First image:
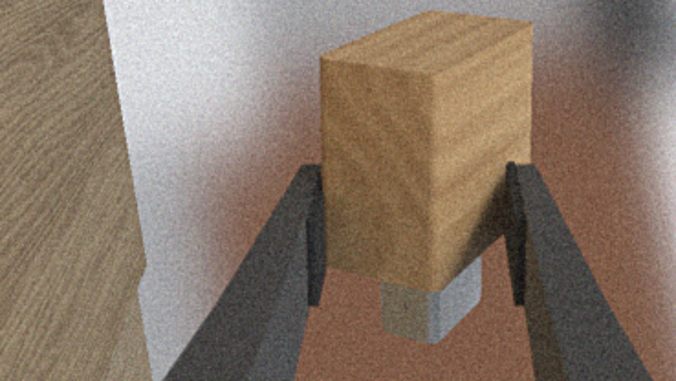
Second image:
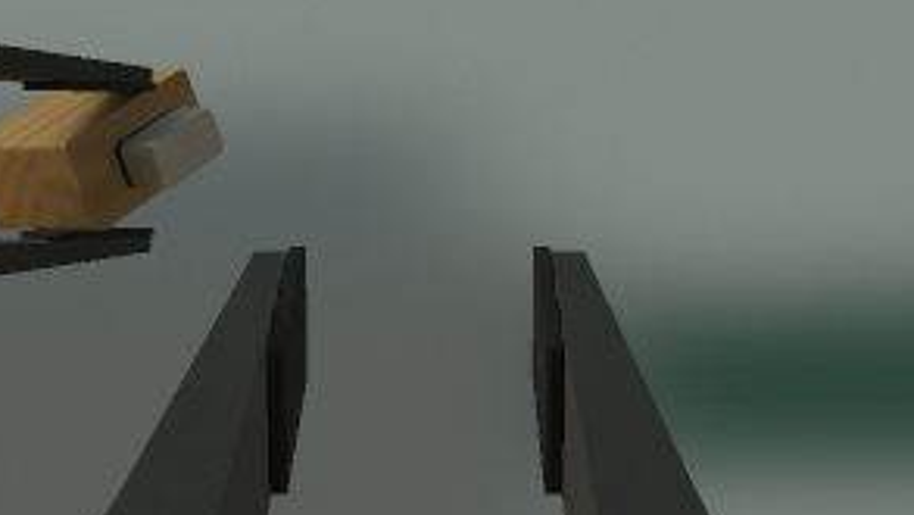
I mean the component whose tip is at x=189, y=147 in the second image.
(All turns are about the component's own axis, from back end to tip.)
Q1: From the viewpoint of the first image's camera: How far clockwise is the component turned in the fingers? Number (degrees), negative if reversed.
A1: +27
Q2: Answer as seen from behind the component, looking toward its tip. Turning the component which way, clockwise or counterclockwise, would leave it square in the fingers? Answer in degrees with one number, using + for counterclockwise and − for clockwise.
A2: +27
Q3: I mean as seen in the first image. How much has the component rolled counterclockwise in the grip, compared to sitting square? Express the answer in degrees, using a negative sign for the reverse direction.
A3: -27
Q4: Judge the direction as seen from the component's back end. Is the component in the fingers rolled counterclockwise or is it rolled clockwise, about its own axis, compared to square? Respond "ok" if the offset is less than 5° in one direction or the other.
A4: clockwise
